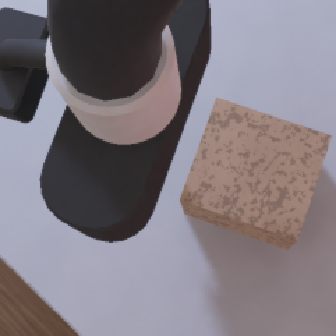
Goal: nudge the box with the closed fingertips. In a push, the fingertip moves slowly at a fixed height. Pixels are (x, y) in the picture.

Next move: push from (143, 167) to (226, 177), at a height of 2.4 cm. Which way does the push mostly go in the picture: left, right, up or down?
right

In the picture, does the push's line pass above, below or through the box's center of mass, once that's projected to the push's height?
Through it

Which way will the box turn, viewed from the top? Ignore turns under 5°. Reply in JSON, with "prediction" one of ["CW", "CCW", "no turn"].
{"prediction": "no turn"}
